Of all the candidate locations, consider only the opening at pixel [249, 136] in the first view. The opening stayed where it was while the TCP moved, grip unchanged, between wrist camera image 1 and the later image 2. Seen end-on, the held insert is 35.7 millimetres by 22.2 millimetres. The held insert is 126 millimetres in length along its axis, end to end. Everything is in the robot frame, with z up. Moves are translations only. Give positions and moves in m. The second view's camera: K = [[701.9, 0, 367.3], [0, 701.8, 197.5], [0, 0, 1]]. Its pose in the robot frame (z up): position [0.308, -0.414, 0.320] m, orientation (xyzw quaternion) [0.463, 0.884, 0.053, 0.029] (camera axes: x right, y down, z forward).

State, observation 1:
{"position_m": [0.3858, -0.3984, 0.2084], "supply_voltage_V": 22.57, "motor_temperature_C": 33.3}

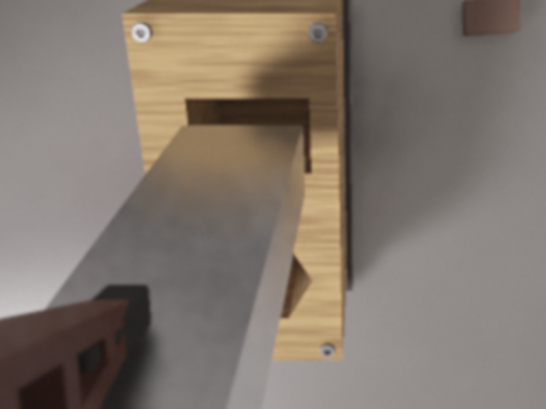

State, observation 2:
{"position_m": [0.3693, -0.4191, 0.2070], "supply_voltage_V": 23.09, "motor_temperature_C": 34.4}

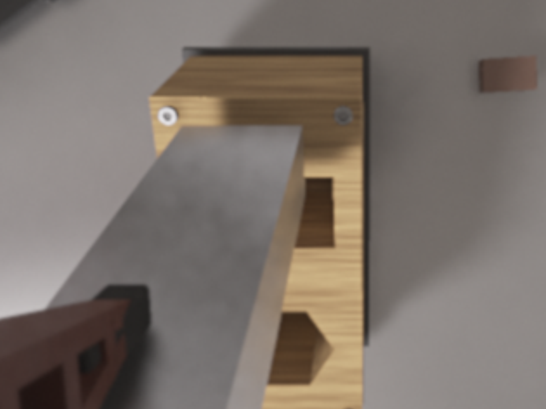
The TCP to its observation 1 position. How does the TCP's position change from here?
[0.0165, 0.0207, 0.0014]
